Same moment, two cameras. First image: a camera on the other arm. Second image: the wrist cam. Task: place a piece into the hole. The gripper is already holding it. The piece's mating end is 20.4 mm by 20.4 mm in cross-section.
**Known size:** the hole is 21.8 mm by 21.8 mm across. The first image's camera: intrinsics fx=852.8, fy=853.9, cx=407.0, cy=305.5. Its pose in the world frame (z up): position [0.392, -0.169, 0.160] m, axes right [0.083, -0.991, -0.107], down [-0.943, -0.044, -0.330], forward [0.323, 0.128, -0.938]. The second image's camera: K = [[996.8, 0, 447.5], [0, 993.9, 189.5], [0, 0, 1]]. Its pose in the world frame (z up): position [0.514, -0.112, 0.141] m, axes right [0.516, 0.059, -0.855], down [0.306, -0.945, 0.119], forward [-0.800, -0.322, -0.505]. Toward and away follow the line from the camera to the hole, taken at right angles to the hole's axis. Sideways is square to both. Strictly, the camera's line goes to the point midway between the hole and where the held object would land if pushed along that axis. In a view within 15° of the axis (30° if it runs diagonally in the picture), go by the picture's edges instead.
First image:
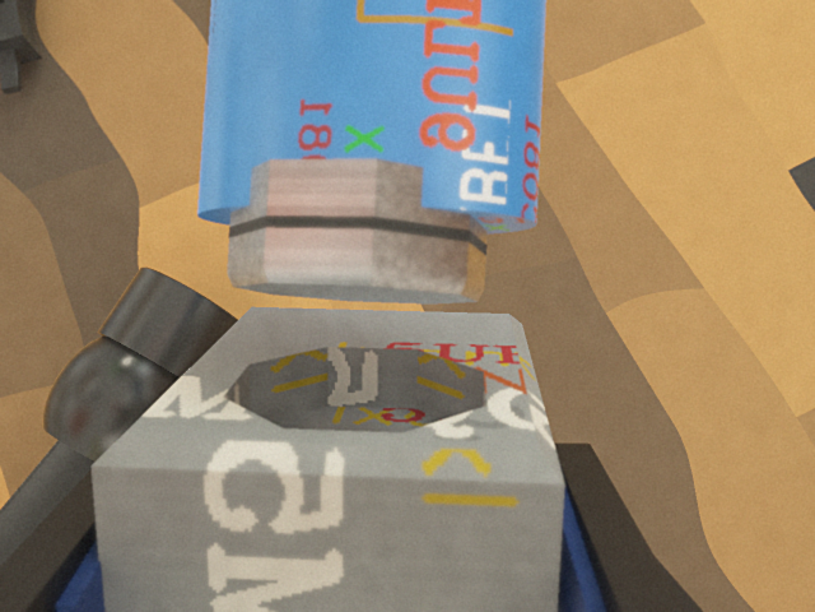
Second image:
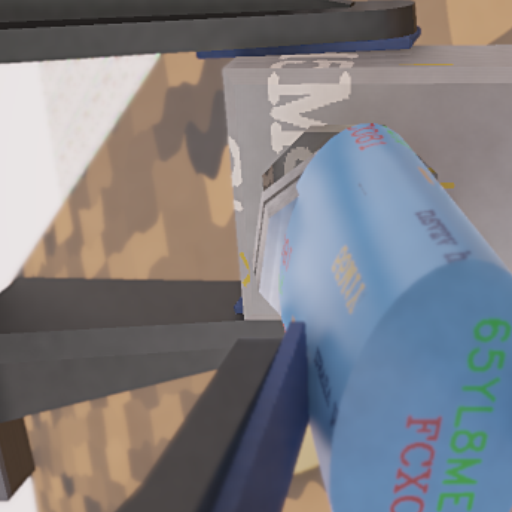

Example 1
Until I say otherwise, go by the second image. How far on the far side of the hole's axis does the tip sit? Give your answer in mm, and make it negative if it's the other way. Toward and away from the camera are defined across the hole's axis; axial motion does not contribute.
-0.2
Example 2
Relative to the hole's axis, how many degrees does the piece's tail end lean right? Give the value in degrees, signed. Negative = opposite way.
16
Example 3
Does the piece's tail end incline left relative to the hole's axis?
no
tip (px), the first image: (357, 294)
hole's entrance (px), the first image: (359, 383)
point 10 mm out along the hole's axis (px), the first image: (359, 271)
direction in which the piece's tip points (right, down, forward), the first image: [-0.05, 1.00, -0.06]
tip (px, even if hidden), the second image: (343, 230)
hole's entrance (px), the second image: (351, 209)
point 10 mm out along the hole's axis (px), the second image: (341, 238)
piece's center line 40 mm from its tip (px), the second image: (427, 410)
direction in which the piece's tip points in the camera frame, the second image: [-0.27, -0.33, 0.91]
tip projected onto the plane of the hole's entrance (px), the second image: (351, 207)
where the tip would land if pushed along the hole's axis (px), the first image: (357, 383)
